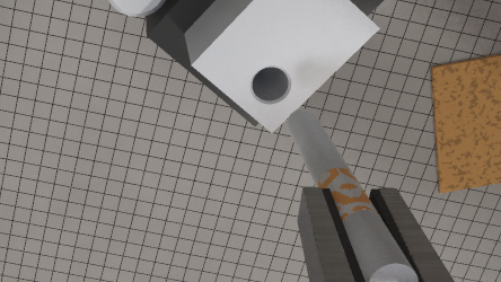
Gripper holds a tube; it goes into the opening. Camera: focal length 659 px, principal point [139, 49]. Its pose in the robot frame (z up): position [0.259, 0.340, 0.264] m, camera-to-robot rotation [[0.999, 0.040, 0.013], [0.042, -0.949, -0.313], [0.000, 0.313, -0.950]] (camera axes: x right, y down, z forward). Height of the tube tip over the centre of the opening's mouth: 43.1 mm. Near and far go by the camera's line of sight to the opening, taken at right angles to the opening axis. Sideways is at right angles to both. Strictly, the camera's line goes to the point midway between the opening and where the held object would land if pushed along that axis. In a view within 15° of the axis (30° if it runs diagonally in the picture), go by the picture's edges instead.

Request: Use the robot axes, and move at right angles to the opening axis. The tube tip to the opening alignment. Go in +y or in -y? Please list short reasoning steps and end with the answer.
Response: Move right ≈ -2.9 mm, along [0.85, 0.53, 0.00]
Move away from the camera ≈ 5.2 mm, along [0.53, -0.85, 0.00]
y: -2.9 × 0.53 + 5.2 × -0.85 = -6.0 mm
=> -y

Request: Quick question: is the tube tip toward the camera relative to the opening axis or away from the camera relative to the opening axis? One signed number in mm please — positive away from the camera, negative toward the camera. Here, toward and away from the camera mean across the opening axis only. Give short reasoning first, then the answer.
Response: Tip at [301, 121], opening at [270, 85]
Gap along the axis ≈ 43.1 mm
Pushed straight in, it lands at [271, 68]
Its miss has a component of 14.3 px toward the camera
Scale that way ≈ 2.74 px/mm
Offset = 14.3 / 2.74 = 5.2 mm
=> -5.2

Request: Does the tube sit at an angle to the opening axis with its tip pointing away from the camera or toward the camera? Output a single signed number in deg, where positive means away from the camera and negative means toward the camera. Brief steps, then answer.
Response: If it were straight, the tube would be seen about 28° from end-on
It's seen about 27° from end-on
Its rear end leans 28 - 27 = 1° toward the camera, so its tip points away from the camera
=> 1

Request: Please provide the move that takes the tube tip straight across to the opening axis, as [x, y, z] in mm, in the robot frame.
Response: [0.3, -6.0, 0.0]

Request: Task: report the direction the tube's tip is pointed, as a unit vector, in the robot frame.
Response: [0.00, -0.01, -1.00]
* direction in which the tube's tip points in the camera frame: [0.00, -0.31, 0.95]
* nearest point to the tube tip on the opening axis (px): [300, 141]
